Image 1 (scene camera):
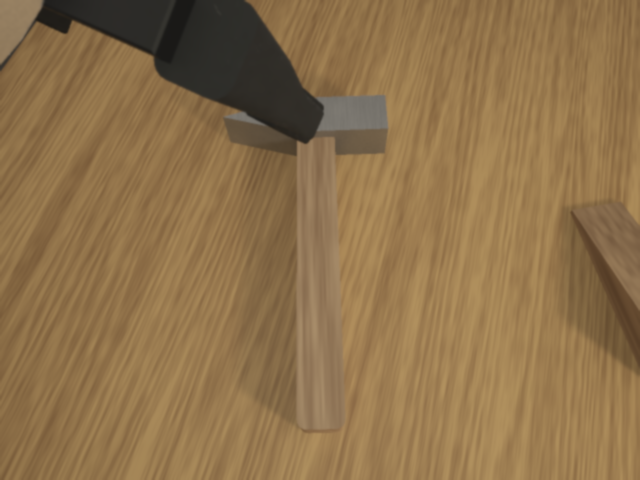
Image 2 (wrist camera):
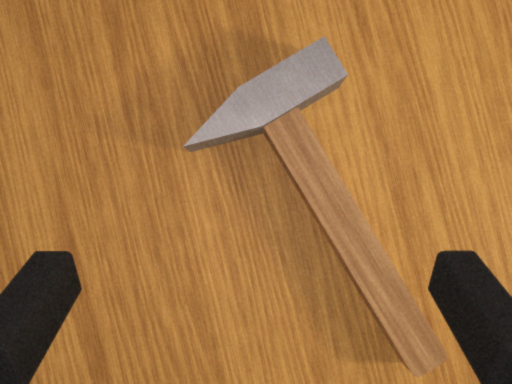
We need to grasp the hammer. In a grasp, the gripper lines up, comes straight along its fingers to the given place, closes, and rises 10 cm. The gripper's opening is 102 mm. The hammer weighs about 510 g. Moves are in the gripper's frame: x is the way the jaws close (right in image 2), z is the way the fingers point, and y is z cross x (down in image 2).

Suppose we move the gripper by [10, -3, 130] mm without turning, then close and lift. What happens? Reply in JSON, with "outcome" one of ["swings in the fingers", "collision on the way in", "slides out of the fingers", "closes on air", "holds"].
{"outcome": "slides out of the fingers"}
